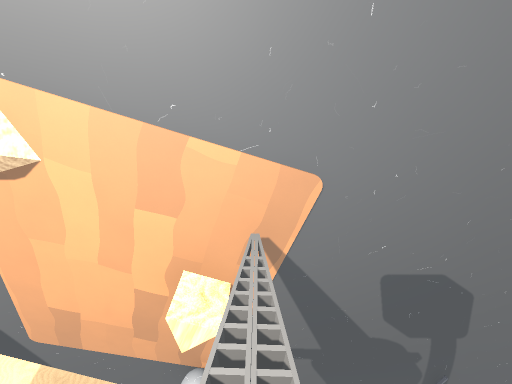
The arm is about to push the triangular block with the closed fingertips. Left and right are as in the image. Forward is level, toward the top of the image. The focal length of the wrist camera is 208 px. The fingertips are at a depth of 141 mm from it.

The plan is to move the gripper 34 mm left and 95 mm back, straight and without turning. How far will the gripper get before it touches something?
About 55 mm

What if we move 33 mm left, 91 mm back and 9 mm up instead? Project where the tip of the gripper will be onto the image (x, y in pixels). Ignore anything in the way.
[216, 324]
